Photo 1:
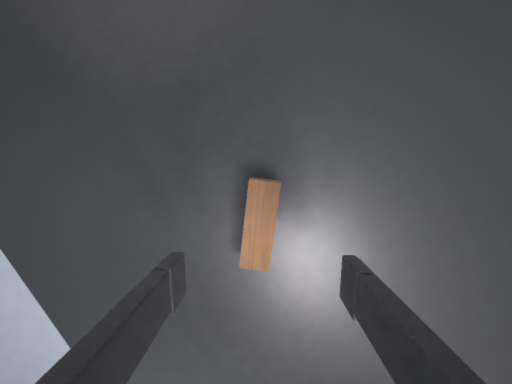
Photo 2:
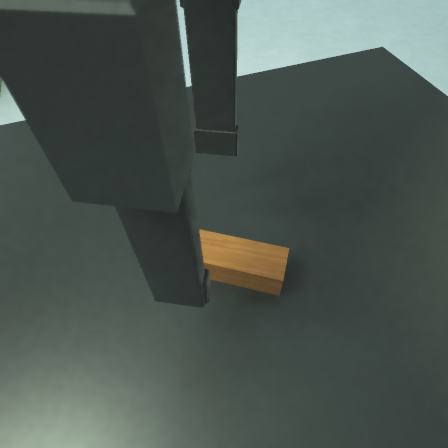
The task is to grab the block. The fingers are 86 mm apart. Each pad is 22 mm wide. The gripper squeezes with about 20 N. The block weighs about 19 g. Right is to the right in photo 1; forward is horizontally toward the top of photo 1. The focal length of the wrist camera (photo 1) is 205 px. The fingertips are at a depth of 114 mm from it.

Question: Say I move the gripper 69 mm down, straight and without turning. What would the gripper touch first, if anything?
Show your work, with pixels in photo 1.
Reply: Path of the gripper's tip: (262, 274) to (262, 232)
Height above the table: 60 mm to -9 mm
After 60 mm, a finger hits the table at (321, 250).
Answer: The table

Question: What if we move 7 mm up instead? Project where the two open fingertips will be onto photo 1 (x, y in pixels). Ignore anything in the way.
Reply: (180, 279) and (345, 283)

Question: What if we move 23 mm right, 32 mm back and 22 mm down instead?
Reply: (232, 299) and (359, 302)
